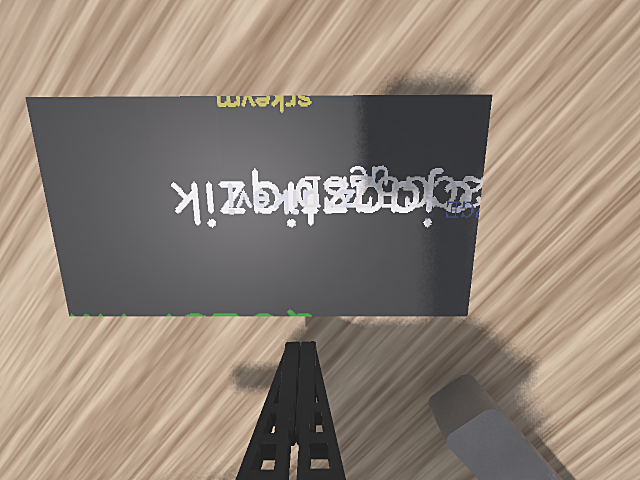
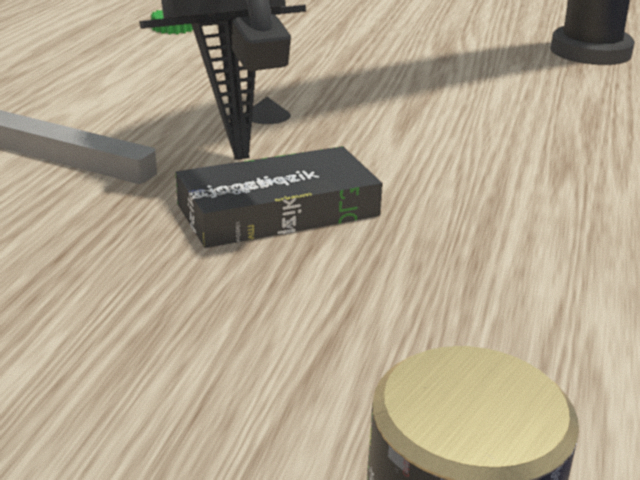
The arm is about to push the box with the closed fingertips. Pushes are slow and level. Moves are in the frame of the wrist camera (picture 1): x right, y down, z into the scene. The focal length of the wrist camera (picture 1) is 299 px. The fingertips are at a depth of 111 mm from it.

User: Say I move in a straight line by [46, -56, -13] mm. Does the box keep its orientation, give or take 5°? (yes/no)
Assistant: no
